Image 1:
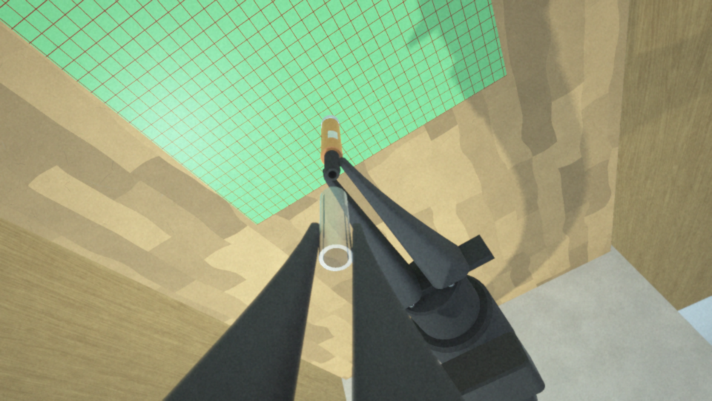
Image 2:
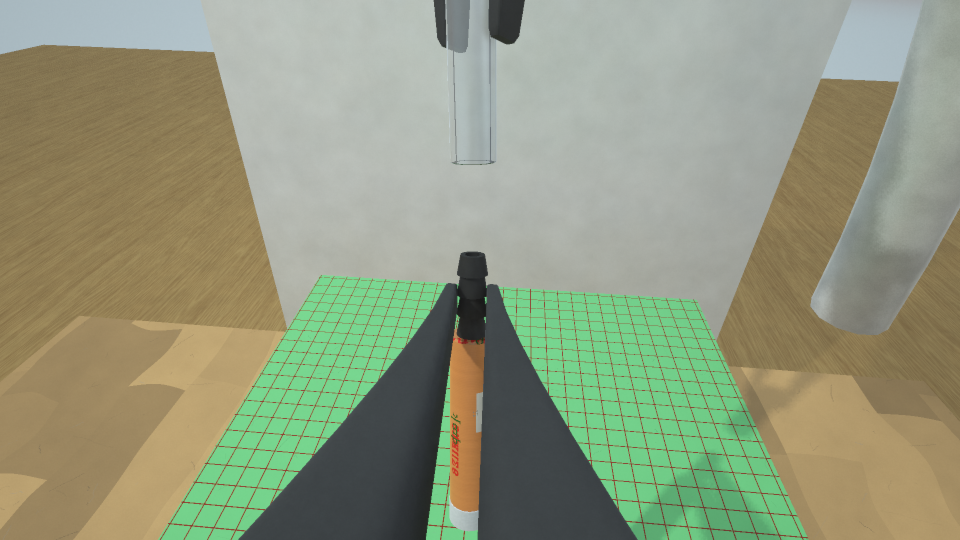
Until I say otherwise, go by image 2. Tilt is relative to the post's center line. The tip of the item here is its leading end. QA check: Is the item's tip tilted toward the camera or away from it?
The tip is tilted 2° away from the camera.

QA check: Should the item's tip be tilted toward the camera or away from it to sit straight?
The tip should be tilted 2° toward the camera.

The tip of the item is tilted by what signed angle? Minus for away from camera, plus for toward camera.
-2°

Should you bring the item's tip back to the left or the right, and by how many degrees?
The left, 2°

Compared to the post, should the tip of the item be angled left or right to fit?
Left.
